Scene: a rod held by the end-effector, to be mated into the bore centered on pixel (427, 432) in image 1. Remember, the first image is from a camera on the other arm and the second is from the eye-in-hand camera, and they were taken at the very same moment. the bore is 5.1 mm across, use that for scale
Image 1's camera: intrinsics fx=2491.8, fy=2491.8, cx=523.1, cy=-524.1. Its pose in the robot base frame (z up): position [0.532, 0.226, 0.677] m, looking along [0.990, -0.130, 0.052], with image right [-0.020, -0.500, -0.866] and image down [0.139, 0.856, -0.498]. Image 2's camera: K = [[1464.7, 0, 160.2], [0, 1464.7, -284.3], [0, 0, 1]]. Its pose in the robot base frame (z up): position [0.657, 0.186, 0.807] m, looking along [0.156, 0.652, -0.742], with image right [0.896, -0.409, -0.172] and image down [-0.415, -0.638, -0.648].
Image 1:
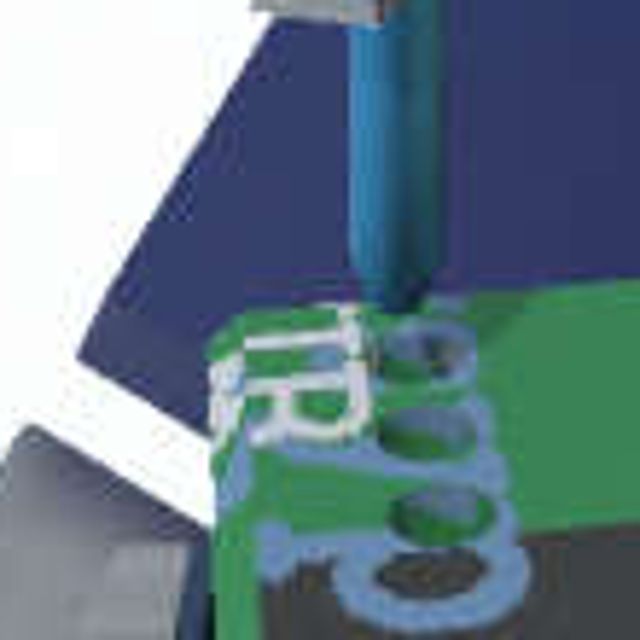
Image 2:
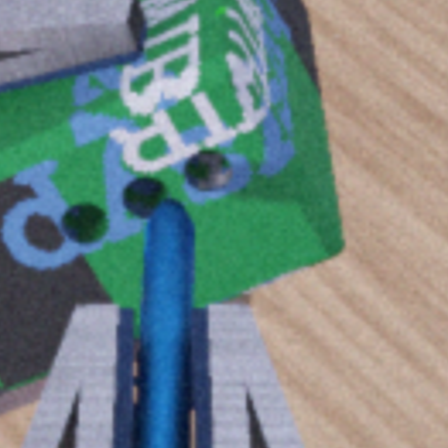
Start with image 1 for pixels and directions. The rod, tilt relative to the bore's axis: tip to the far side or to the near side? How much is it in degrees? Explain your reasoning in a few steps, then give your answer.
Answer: If it were straight, the rod would be seen about 63° from end-on
It's seen about 61° from end-on
Its tail end leans 63 - 61 = 2° to the near side, so its tip points to the far side
Answer: 2 deg to the far side
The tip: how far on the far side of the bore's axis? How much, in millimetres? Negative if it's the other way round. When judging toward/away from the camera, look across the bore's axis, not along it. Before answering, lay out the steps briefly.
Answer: Image 1: tip at (397, 302), bore at (427, 432)
Image 2: tip at (171, 209), bore at (146, 197)
Let g be the gap along the axis, d the offset away from image 1's camera, and s the offset to the right in image 1
s ≈ -1.3 mm
In image 1 it looks 6.1 mm out along the axis: 0.87 g + 0.5 d = 6.1
In image 2 it looks 2.5 mm across the axis (right is positive): 0.91 d + 0.42 s = 2.5
Solving: g = 5.1 mm, d = 3.3 mm
Answer: 3.3
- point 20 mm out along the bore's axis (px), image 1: (417, 39)
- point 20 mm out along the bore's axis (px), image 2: (140, 339)
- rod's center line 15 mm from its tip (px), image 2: (166, 322)
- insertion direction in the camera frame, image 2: [0.01, -0.32, 0.95]
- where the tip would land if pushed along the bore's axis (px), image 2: (171, 177)
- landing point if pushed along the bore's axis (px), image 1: (400, 397)
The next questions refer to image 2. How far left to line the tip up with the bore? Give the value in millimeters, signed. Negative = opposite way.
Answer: 2.5
